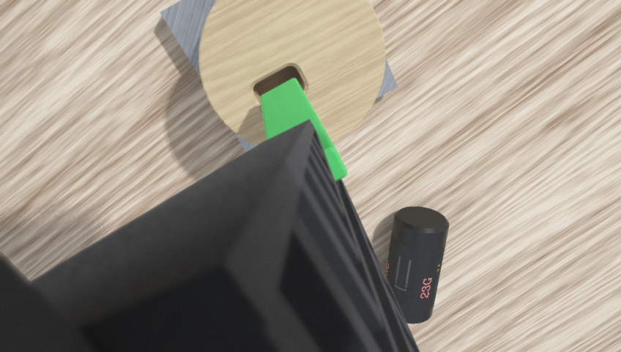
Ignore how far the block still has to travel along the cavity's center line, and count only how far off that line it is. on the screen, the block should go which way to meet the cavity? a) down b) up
b
